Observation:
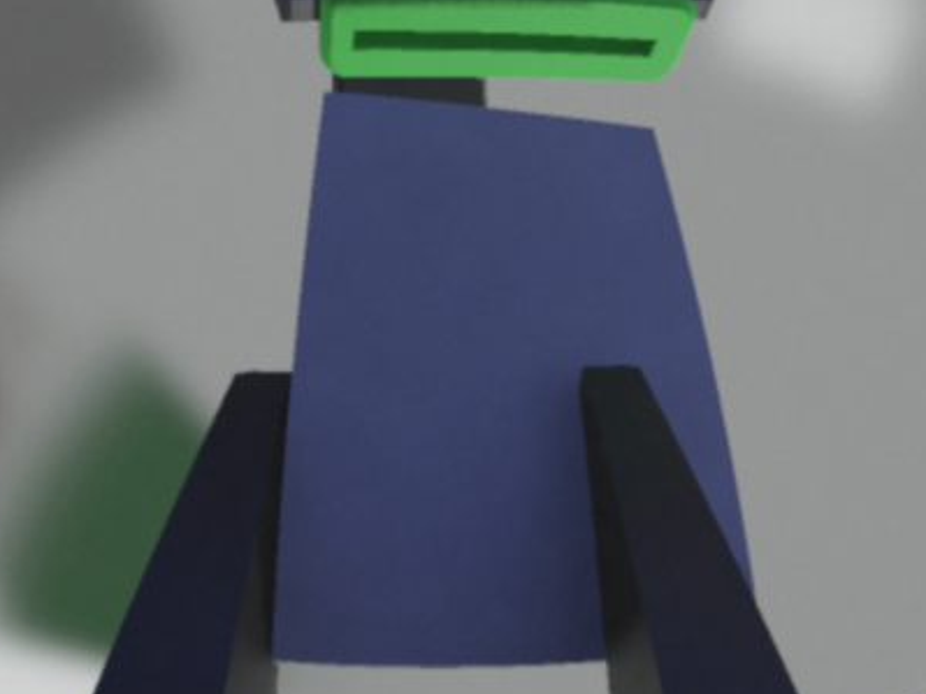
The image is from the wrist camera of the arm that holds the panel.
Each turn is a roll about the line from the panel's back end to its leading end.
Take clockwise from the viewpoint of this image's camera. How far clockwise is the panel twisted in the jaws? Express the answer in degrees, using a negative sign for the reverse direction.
+9

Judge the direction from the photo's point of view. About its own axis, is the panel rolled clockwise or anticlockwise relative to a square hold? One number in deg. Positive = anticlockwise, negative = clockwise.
-9

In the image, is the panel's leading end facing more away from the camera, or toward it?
Away

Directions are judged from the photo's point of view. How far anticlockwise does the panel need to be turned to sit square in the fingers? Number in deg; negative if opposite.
+9

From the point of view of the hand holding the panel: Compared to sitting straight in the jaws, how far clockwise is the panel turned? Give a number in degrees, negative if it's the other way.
+9
